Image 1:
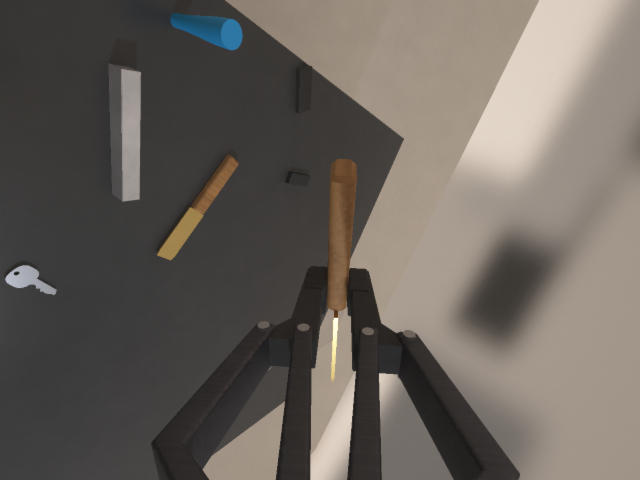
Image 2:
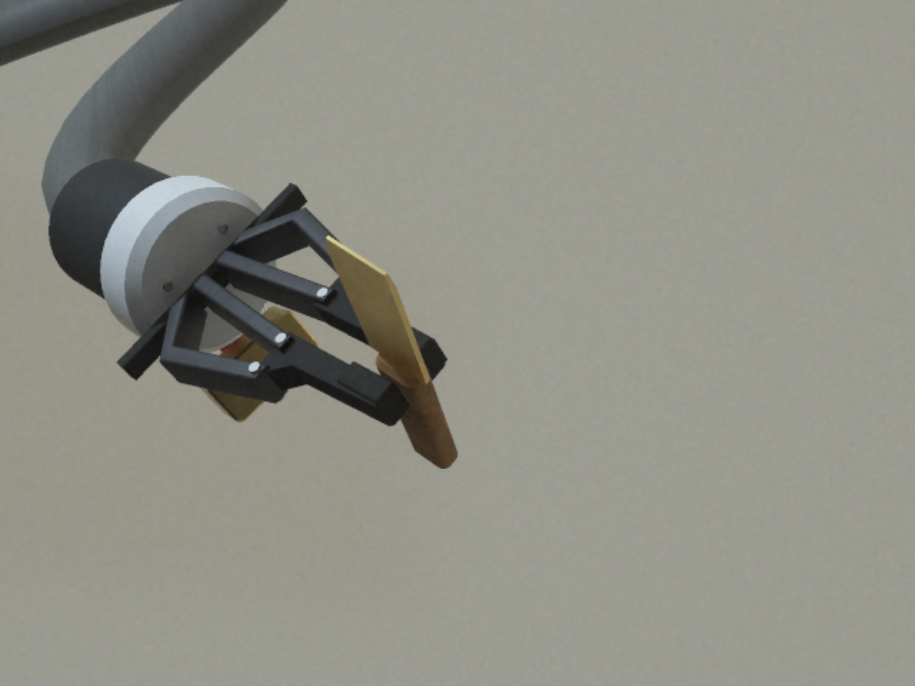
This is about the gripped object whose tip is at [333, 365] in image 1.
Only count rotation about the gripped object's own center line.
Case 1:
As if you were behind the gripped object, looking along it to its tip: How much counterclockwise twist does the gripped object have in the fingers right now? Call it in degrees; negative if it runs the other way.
0

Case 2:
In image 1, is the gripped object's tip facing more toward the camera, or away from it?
away
